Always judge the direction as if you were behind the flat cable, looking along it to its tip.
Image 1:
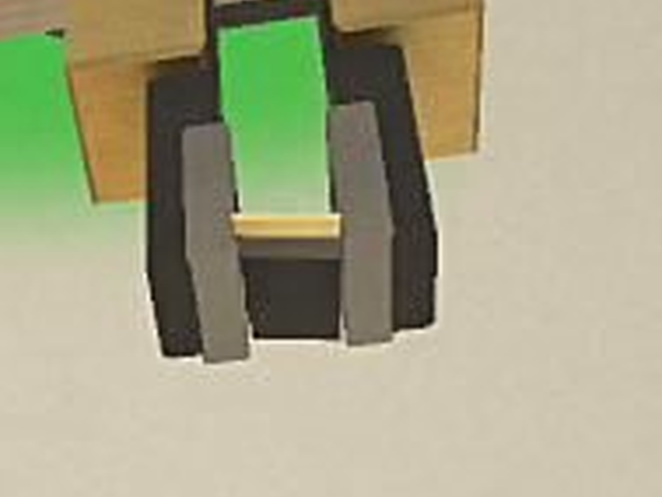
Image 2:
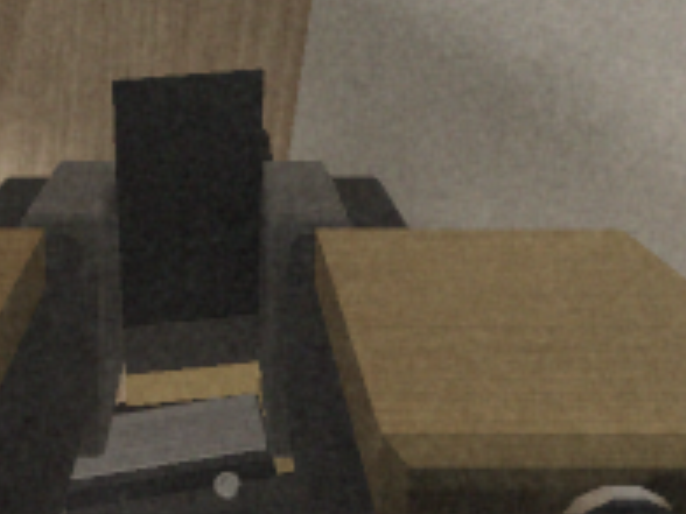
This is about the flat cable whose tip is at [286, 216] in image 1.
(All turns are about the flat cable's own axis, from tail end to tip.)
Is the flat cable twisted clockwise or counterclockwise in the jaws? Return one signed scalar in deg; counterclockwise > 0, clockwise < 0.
9
